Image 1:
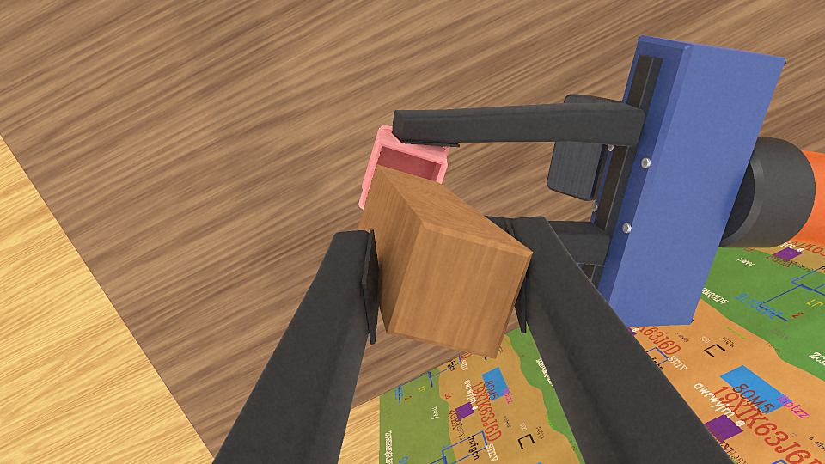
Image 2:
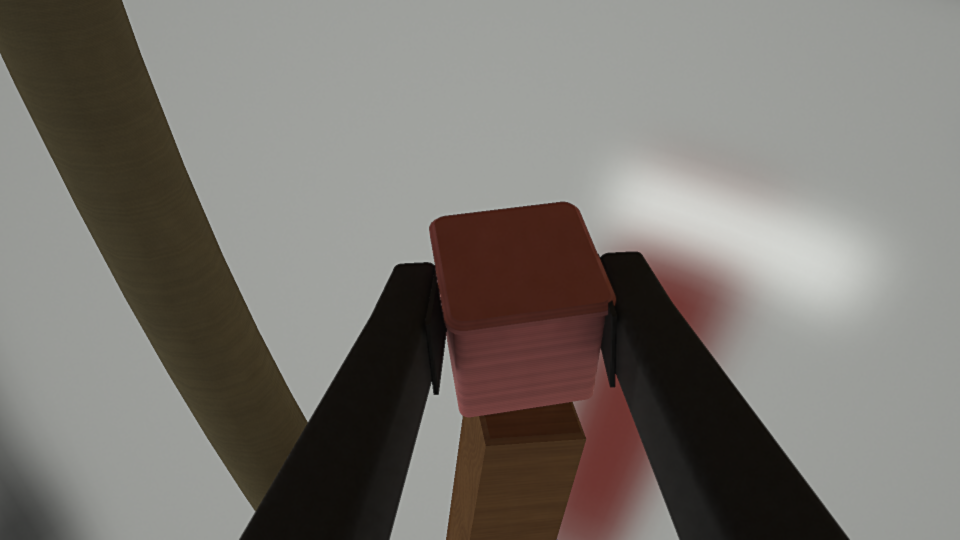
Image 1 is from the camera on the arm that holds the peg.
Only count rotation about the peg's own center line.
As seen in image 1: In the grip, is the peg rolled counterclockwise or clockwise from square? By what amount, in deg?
Clockwise, 22 deg

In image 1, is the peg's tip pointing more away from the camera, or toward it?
Away
